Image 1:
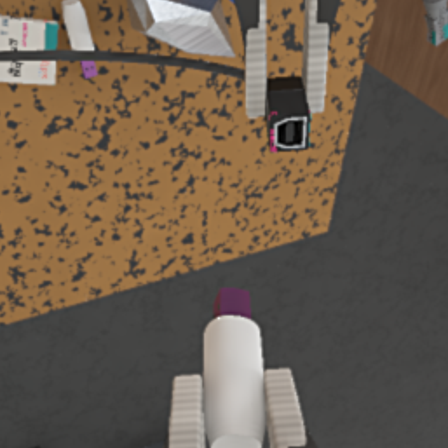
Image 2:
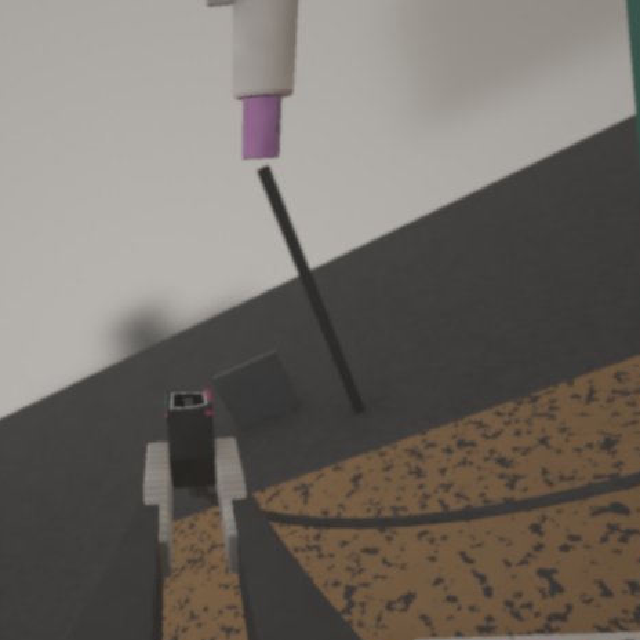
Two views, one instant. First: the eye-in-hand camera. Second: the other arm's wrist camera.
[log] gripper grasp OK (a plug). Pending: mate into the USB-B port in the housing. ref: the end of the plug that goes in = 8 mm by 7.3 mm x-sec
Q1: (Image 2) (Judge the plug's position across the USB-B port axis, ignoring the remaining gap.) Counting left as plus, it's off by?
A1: -19.6 mm

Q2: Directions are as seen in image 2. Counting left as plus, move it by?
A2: 19.6 mm

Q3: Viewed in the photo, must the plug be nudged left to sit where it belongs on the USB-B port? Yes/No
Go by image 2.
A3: Yes

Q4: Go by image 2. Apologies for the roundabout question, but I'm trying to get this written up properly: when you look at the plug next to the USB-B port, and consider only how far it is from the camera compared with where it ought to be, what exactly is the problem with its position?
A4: It's too far from the camera

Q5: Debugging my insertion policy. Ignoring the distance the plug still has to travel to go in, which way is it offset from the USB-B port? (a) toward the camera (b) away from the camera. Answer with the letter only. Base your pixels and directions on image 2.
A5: b

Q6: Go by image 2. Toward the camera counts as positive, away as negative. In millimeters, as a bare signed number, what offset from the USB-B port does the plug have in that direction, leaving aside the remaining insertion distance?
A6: -13.7

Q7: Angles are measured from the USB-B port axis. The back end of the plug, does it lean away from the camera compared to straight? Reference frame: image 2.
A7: No
